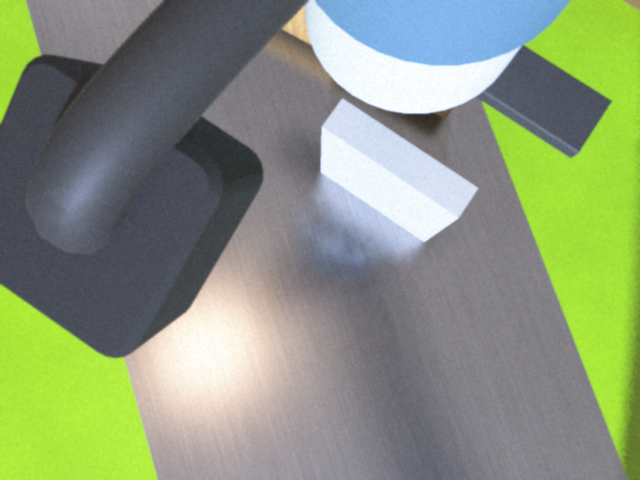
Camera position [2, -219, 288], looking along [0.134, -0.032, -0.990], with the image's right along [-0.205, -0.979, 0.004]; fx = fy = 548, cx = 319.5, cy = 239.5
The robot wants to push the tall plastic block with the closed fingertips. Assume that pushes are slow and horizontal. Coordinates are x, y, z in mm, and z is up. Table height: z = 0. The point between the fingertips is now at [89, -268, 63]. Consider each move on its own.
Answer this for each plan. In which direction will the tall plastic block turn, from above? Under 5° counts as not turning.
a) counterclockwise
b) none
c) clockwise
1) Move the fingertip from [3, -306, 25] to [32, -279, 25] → b
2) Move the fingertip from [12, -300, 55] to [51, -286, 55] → a
